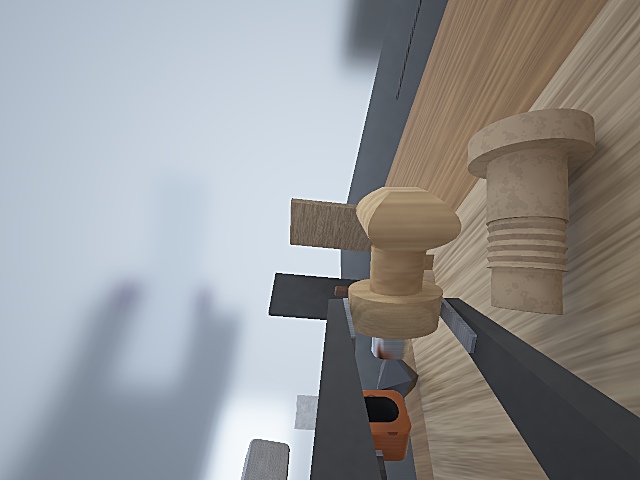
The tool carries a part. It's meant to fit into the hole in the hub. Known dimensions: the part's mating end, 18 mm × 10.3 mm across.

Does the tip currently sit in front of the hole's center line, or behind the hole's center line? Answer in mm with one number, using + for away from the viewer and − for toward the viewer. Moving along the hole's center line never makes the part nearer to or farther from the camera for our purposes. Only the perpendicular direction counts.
17
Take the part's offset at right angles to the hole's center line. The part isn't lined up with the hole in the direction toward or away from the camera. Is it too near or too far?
Too far
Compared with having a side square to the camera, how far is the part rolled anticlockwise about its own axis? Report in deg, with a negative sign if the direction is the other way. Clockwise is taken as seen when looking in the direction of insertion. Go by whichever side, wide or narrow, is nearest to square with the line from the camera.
17
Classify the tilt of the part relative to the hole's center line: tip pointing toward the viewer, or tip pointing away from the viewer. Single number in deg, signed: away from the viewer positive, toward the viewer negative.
-3
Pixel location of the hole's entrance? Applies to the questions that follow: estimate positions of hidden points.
(376, 408)
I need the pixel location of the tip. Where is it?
(389, 352)
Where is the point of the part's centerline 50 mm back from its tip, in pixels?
(397, 258)
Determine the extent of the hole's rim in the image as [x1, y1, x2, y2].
[354, 396, 398, 422]
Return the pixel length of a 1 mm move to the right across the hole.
2.2
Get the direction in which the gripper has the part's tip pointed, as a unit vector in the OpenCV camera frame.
[0.01, 0.95, 0.32]
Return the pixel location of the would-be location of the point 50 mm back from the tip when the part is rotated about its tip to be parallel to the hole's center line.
(399, 261)
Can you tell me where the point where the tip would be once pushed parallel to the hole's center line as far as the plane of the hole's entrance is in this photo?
(386, 381)
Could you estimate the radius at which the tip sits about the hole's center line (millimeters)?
17 mm
